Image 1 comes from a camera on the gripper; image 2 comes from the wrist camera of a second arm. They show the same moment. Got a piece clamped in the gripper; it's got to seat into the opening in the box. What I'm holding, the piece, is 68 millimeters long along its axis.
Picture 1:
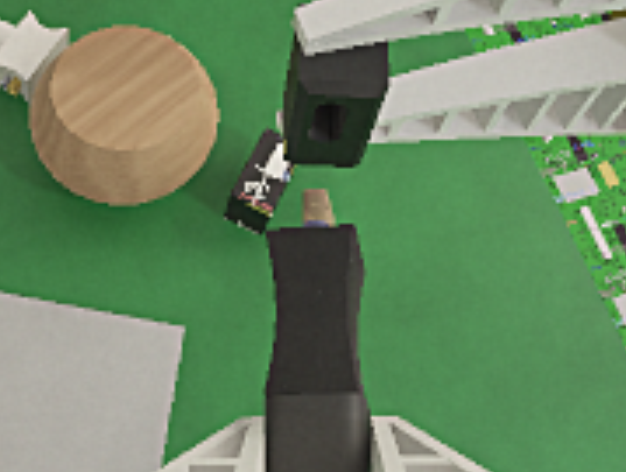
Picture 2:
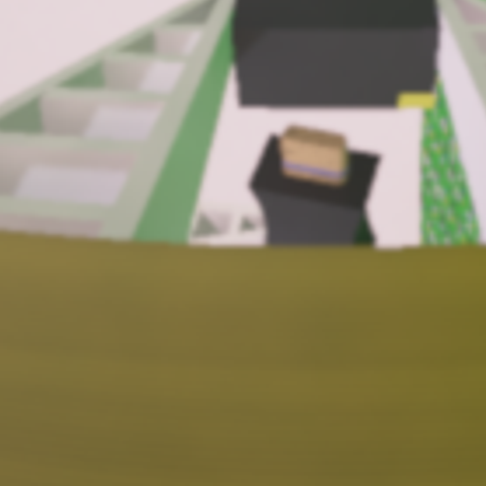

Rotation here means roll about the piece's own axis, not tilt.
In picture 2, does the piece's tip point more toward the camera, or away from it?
toward
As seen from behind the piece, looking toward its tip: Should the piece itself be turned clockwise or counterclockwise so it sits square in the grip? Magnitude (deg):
clockwise, 7 degrees
